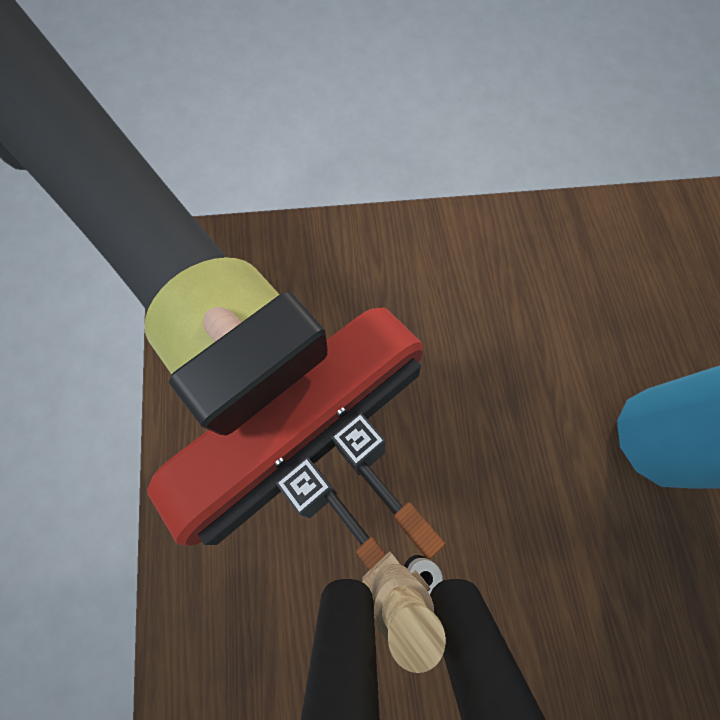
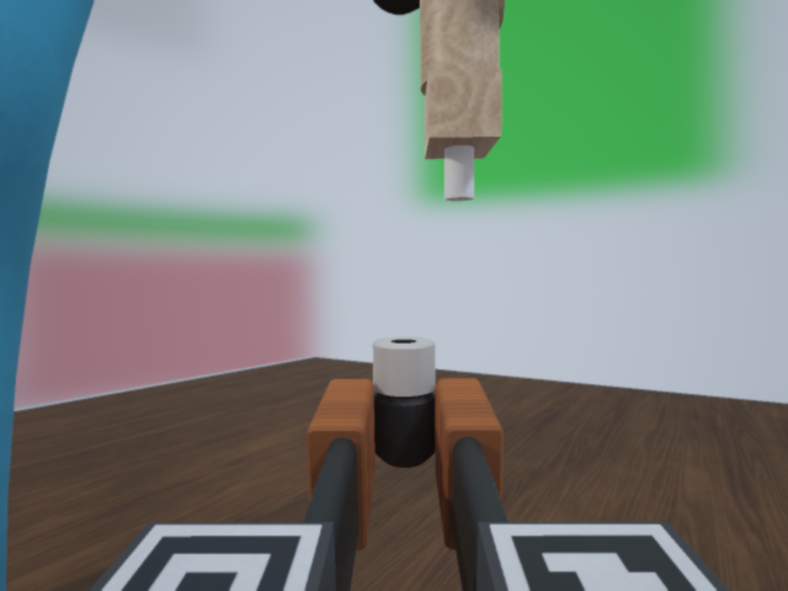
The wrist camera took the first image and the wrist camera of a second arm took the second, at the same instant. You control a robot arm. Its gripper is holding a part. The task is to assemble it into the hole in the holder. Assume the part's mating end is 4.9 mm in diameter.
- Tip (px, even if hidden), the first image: [389, 580]
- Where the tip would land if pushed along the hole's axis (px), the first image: [385, 569]
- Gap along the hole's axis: 26.3 mm
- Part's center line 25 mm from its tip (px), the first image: [396, 594]
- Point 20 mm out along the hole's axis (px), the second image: [402, 240]
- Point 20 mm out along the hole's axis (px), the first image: [435, 587]
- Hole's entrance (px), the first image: [426, 578]
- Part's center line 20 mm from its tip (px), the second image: [459, 77]
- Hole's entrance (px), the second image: [403, 341]
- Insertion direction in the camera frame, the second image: [0.01, 1.00, 0.06]
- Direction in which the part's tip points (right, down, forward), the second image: [0.01, 1.00, 0.06]
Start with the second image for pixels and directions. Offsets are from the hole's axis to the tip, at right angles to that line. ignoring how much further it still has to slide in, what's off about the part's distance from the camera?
it's too close
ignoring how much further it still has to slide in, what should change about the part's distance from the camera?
make it farther
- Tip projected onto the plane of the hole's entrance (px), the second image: [459, 353]
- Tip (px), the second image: [459, 199]
